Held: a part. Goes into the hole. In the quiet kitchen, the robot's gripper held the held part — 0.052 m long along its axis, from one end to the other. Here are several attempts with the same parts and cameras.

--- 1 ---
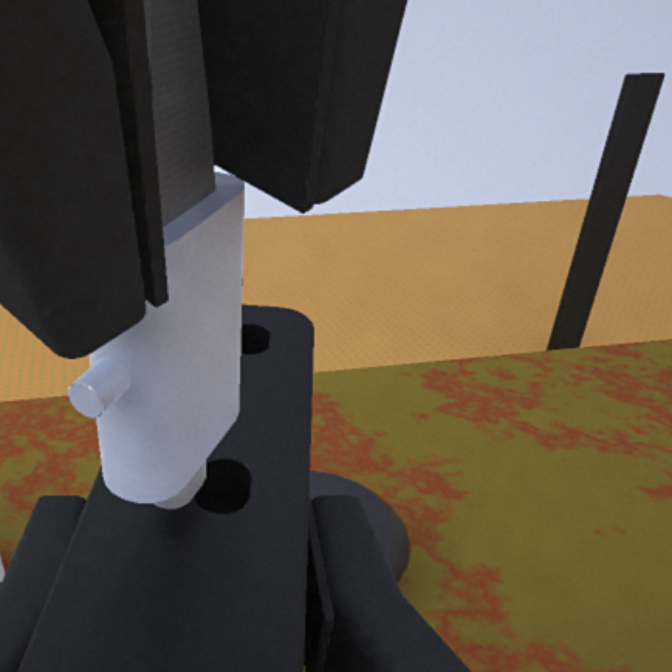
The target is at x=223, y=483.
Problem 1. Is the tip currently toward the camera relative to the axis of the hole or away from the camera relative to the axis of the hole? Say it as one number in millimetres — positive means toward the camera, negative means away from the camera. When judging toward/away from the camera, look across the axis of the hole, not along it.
3.0
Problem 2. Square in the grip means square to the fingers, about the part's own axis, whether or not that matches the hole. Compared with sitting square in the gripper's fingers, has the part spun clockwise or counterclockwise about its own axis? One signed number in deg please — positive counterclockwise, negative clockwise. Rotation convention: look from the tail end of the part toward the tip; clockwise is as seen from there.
21
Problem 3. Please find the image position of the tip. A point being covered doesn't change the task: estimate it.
x=176, y=484

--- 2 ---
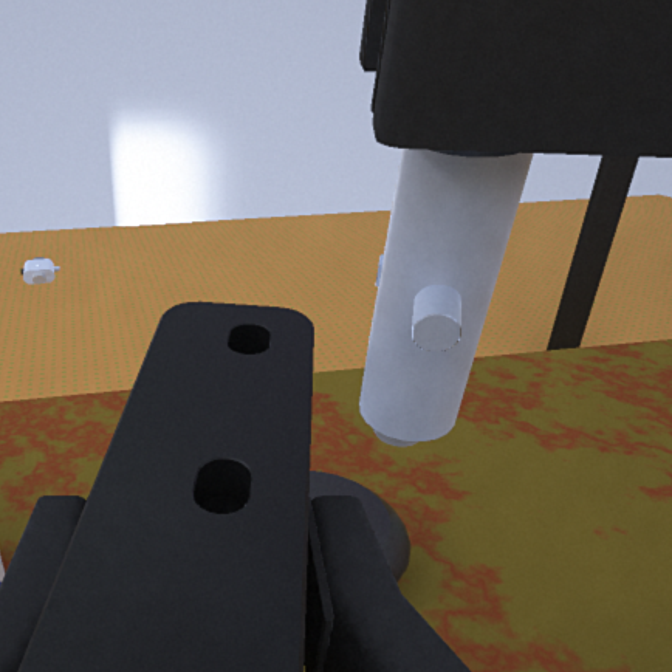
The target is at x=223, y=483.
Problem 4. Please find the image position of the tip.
x=398, y=421

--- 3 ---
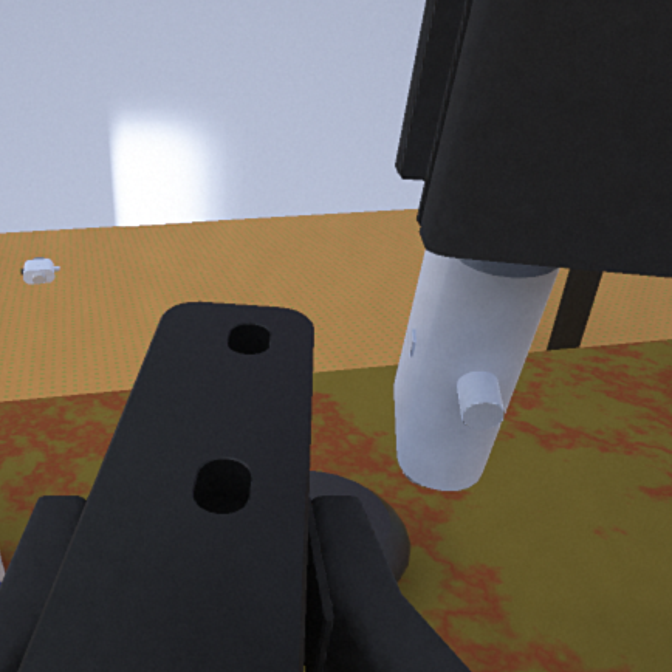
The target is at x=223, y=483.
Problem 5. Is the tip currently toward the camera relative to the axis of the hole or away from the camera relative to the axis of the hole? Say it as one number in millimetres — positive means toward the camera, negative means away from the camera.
-10.1
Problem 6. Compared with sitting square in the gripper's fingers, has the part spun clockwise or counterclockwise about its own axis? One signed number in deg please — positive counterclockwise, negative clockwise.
0
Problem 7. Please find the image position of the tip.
x=423, y=462

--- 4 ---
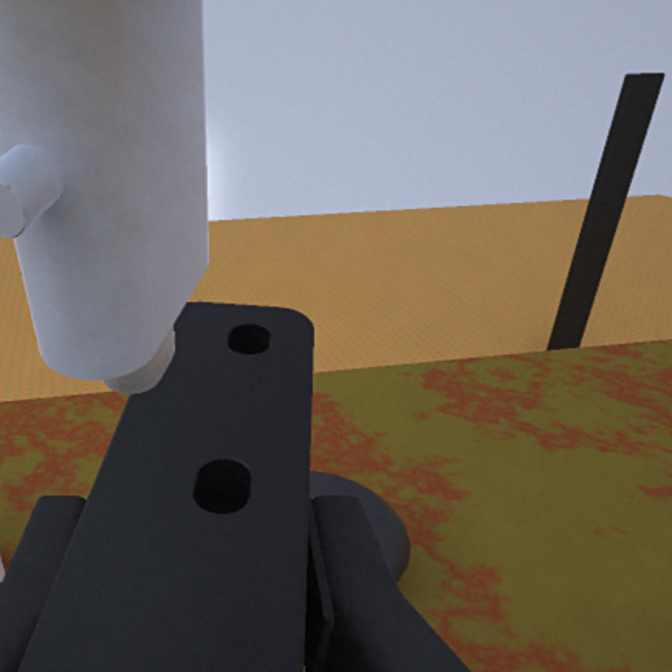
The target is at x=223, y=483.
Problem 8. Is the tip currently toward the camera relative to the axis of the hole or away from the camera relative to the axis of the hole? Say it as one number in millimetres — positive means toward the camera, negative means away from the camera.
8.7
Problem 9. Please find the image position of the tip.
x=138, y=363

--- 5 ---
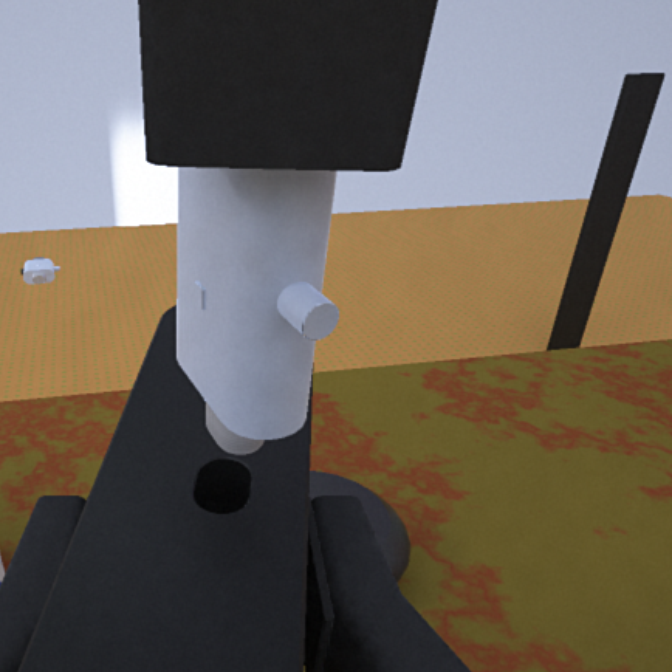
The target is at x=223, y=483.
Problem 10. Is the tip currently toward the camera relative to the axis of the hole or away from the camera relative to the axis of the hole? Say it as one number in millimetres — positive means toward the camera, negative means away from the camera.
-1.1
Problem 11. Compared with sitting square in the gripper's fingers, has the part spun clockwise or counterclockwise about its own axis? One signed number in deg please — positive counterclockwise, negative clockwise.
26
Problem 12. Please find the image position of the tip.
x=234, y=432

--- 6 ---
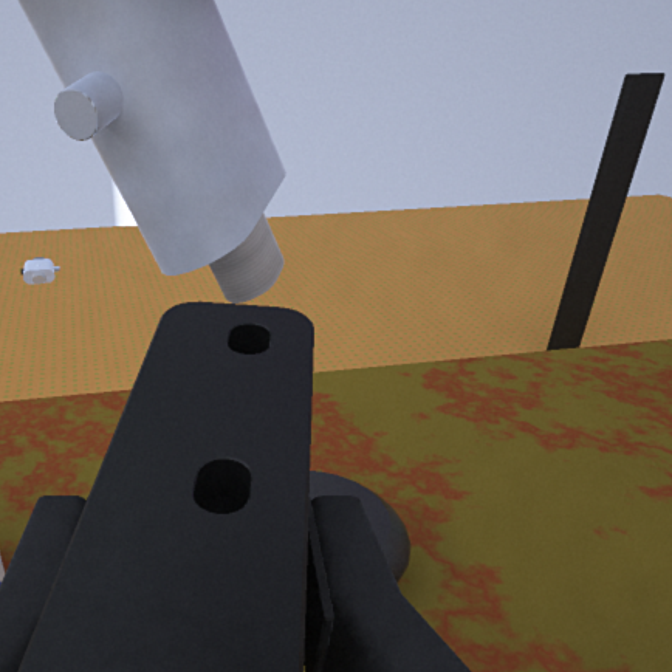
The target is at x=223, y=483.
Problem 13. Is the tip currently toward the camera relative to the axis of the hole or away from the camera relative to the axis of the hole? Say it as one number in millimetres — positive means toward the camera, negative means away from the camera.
-3.1
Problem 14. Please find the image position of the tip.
x=256, y=280

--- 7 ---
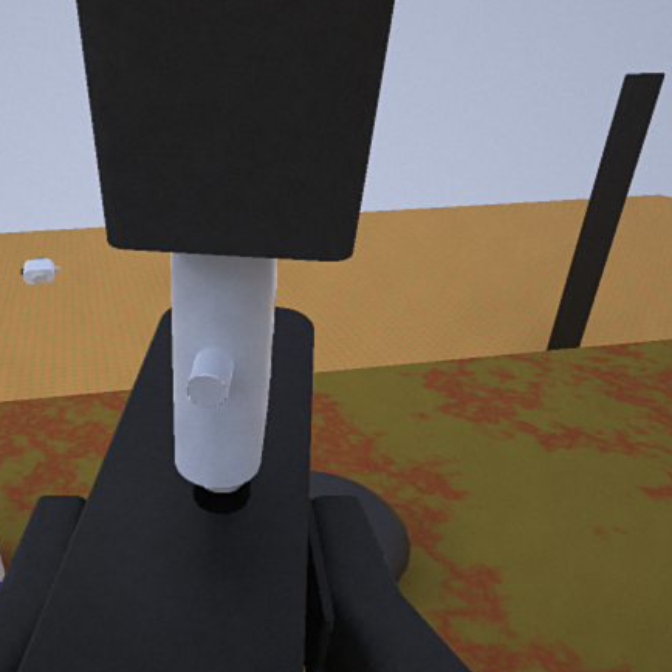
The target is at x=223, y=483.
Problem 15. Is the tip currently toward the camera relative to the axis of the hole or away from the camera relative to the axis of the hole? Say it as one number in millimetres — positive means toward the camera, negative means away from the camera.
0.0
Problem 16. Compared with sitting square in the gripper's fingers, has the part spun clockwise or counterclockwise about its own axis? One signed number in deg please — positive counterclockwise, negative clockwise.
0
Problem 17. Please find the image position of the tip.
x=223, y=469

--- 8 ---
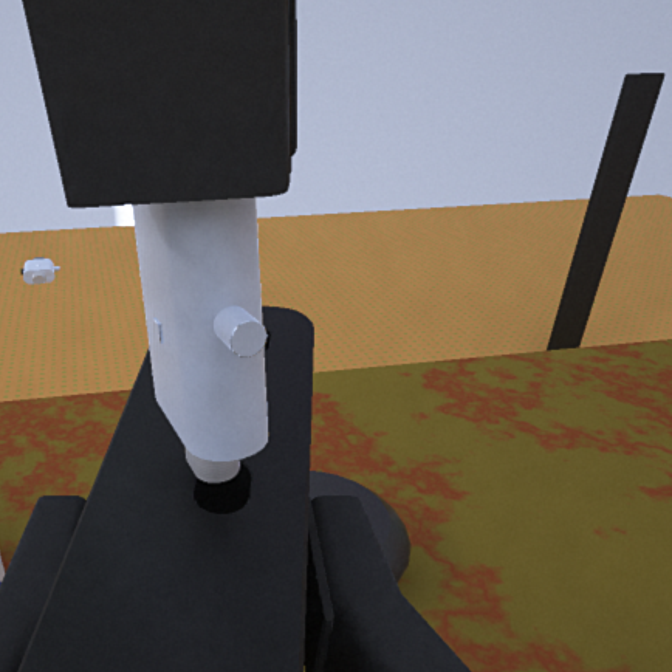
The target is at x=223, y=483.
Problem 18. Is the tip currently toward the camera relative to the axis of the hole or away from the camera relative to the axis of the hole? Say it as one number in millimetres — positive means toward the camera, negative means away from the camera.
-1.0
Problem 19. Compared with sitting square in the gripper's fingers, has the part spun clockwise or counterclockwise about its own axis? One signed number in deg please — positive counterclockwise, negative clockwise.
28
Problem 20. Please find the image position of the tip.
x=212, y=463
